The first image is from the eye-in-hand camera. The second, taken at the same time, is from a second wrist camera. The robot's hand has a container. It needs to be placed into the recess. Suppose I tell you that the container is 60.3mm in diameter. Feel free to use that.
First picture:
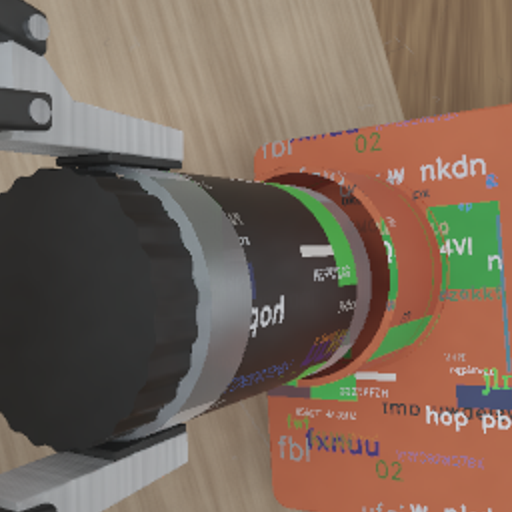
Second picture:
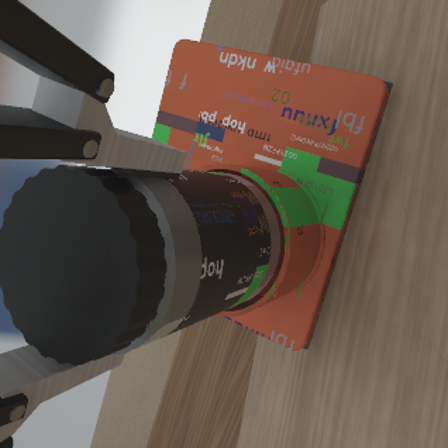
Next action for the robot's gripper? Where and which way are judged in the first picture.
It's lined up and straight, so push it straight in.
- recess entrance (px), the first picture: [294, 275]
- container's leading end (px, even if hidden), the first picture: [288, 280]
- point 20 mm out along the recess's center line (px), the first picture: [259, 279]
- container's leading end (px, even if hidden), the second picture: [221, 238]
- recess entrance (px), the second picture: [218, 240]
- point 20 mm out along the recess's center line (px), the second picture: [194, 244]
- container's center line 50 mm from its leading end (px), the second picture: [153, 250]
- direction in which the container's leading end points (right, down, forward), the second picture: [0.47, -0.02, 0.88]
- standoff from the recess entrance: 1.1 mm
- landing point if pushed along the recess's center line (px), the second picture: [222, 238]
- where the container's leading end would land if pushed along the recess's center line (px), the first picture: [289, 280]
